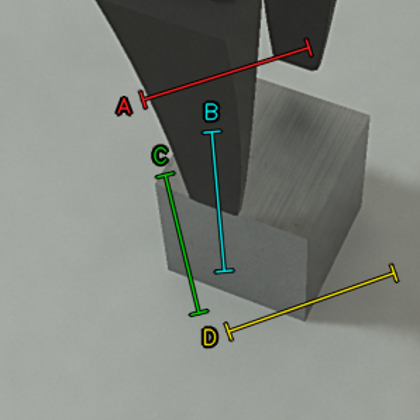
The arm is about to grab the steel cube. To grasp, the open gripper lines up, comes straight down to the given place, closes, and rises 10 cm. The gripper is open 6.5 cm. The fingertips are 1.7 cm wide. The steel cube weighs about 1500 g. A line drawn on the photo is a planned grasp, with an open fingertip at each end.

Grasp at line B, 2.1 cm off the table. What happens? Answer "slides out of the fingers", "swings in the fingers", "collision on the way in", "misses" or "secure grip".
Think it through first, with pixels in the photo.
Open fingertips: (211, 132) and (224, 271)
Way in: a finger hits the steel cube at (241, 214).
Answer: collision on the way in
